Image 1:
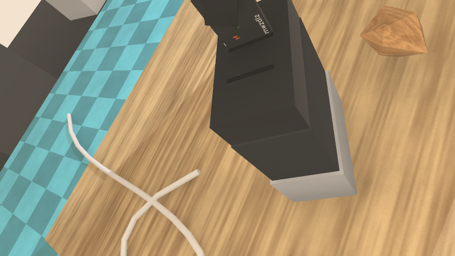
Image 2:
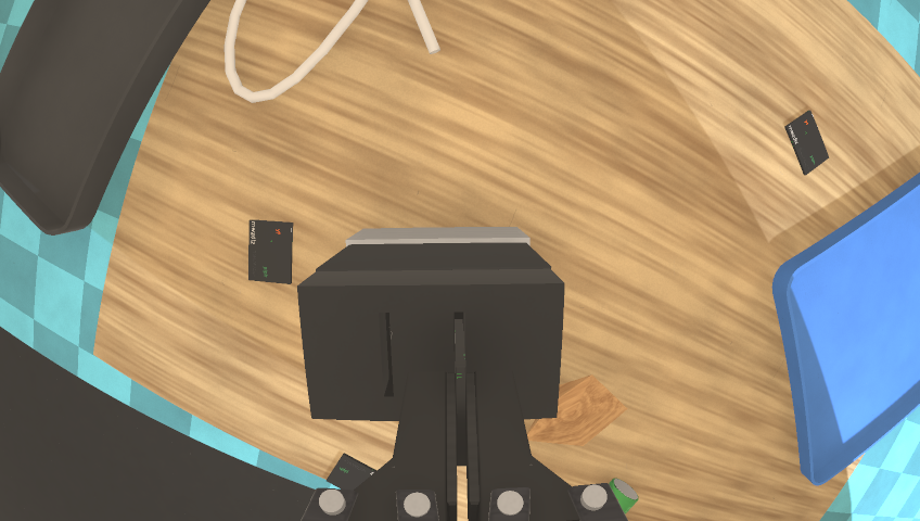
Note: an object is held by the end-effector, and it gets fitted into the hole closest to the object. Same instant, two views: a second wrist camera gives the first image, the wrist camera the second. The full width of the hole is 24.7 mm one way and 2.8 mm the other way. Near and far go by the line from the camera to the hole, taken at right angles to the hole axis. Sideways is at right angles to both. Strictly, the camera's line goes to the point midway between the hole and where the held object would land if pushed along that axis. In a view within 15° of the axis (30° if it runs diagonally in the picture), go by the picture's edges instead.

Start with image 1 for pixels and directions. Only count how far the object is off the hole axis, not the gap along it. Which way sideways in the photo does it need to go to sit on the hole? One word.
left
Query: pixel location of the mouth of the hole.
[249, 42]
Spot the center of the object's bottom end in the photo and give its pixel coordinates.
[249, 39]
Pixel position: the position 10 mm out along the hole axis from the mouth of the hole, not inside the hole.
[240, 28]
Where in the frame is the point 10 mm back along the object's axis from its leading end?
[239, 25]
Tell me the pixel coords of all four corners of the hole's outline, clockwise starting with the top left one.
[228, 49], [273, 31], [273, 35], [228, 53]
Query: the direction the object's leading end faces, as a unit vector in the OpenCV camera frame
[0.50, 0.45, 0.74]
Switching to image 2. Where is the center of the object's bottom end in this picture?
[458, 361]
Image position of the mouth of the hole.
[459, 355]
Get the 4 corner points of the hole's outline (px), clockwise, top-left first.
[453, 312], [464, 311], [465, 396], [454, 396]
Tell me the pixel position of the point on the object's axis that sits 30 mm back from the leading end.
[461, 414]
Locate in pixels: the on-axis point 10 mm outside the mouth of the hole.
[460, 370]
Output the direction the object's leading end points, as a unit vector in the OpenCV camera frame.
[-0.01, -0.19, 0.98]
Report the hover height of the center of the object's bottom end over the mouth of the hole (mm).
1.9 mm
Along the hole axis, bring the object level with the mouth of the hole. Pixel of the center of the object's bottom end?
[458, 358]
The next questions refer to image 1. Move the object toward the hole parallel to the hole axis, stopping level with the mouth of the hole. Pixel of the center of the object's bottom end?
[251, 42]
